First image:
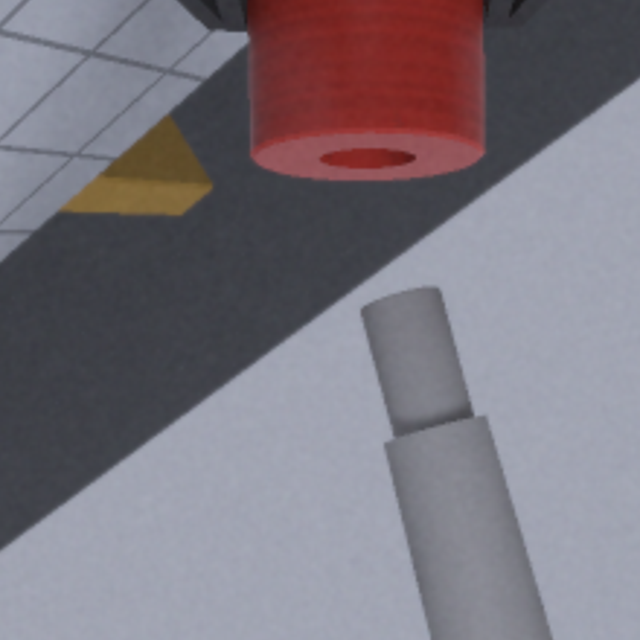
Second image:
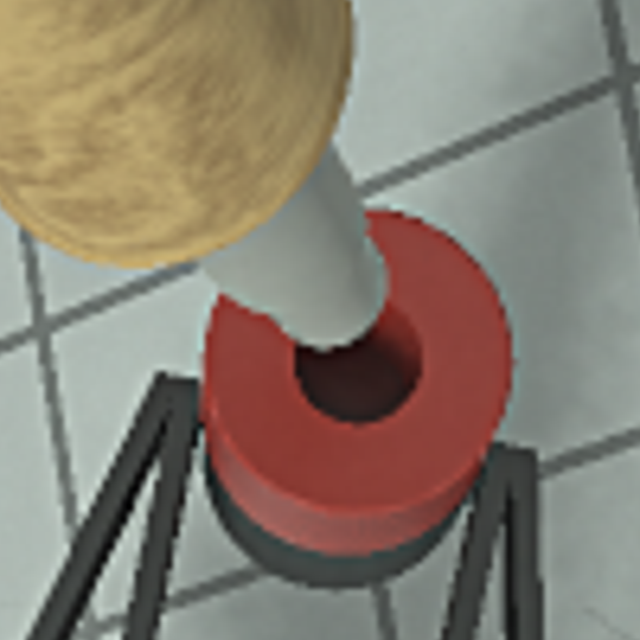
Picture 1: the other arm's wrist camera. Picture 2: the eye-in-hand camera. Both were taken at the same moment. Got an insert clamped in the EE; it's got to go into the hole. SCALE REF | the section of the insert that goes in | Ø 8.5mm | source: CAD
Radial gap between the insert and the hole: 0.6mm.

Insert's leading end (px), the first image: (399, 298)
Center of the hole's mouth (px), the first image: (367, 158)
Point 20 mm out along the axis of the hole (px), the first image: (370, 360)
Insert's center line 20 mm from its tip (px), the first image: (450, 488)
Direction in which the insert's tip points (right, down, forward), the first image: [-0.26, -0.96, -0.03]
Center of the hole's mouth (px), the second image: (358, 360)
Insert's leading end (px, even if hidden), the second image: (329, 288)
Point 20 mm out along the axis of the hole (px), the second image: (375, 281)
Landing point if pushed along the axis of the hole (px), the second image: (320, 341)
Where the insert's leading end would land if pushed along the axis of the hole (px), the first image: (398, 160)
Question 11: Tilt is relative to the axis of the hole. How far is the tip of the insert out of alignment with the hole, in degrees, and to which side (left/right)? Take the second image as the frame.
14 degrees, right
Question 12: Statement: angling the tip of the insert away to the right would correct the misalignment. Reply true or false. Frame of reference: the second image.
false
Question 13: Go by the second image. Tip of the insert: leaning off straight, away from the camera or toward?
Away
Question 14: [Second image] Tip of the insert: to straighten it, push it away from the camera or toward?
Toward
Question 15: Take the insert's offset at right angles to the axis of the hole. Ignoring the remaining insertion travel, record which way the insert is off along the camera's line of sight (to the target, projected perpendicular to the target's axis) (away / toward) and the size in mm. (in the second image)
Away, 0.8 mm
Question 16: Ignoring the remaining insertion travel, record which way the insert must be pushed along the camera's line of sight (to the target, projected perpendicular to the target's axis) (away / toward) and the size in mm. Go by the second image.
Toward, 0.8 mm
